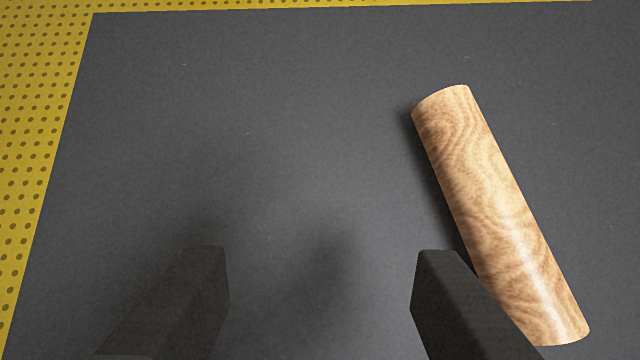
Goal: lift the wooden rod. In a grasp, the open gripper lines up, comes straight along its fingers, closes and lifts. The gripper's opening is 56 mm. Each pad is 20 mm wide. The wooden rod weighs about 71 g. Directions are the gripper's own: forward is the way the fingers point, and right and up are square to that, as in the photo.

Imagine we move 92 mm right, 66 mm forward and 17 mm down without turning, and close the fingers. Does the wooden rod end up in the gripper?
Yes.
